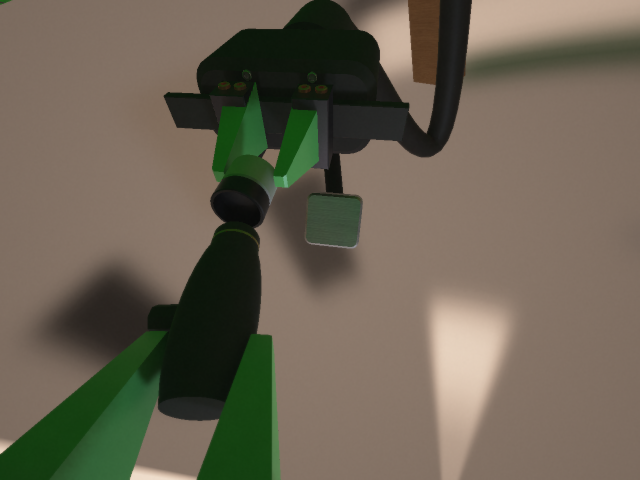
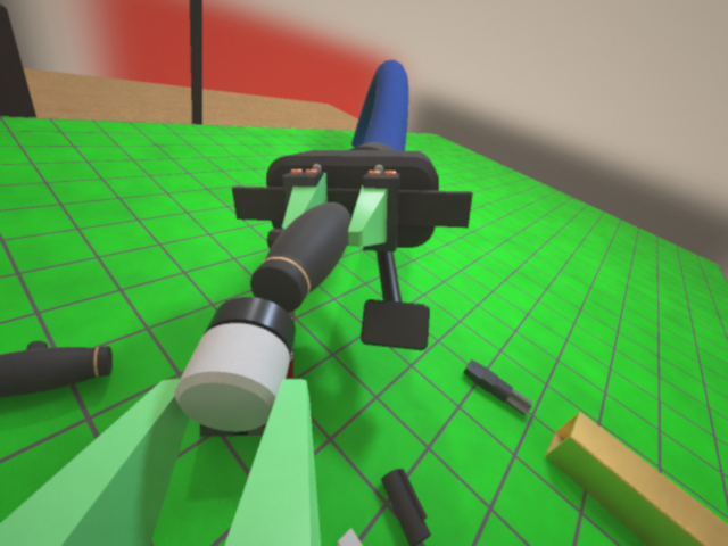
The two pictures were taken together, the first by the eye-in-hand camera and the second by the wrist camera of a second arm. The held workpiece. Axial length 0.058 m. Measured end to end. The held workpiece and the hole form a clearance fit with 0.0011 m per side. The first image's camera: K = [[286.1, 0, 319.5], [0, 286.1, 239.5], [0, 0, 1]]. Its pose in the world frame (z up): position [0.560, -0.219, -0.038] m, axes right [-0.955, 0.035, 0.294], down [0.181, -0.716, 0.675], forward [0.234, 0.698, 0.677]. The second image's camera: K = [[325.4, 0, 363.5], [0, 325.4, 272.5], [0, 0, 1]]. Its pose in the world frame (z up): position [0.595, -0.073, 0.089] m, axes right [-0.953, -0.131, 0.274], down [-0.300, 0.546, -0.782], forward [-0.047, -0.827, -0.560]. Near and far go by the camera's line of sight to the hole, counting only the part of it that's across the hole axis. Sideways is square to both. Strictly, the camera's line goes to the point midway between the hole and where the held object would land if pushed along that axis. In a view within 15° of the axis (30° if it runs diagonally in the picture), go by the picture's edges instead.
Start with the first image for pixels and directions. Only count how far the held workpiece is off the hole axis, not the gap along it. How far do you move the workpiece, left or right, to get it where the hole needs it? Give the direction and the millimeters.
4.5 mm left
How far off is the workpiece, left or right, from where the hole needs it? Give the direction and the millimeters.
4.5 mm right
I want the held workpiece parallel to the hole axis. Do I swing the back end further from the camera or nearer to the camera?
Further
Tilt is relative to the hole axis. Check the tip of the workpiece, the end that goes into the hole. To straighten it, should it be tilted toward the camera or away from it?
Toward the camera
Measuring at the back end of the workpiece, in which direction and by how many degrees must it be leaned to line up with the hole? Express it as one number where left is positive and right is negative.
+8°
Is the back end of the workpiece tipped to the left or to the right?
right
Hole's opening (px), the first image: (237,211)
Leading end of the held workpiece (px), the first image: (237,237)
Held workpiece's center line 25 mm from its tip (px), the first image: (224,292)
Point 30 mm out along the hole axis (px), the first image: (204,274)
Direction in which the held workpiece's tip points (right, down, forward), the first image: [-0.05, -0.68, 0.73]
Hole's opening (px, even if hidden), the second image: (255,326)
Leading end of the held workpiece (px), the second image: (275,291)
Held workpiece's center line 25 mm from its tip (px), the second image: (306,253)
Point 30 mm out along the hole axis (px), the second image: (278,262)
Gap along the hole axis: 11.0 mm
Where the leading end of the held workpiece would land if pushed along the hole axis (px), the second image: (266,318)
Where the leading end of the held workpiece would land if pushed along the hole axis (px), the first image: (247,217)
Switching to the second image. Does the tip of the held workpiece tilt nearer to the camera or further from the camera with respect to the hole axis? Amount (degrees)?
1° nearer
